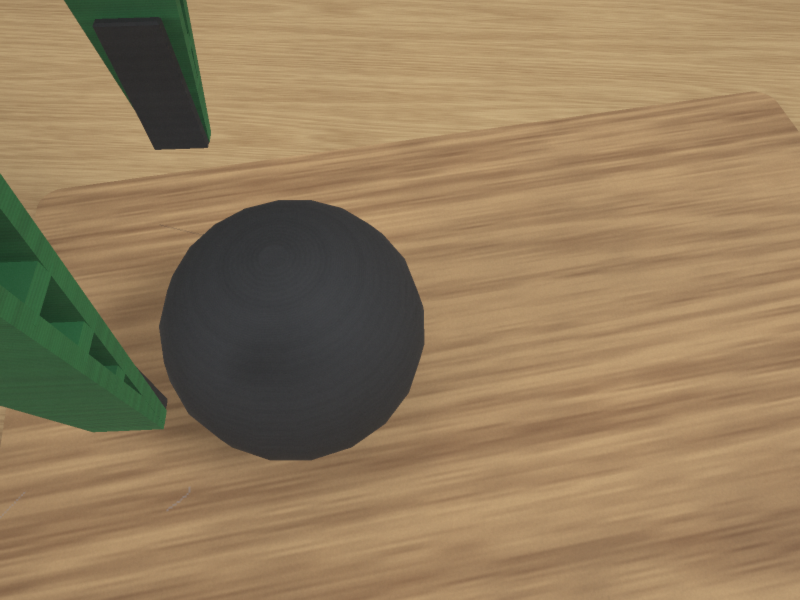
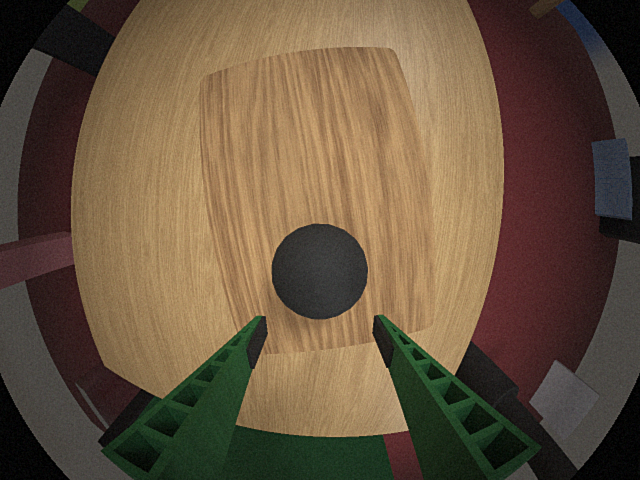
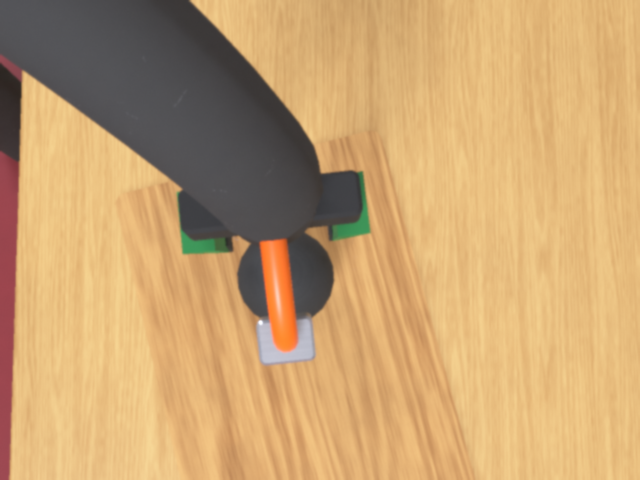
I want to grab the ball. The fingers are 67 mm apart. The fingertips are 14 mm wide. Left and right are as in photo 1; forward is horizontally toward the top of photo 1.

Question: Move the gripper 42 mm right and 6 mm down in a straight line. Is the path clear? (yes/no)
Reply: yes
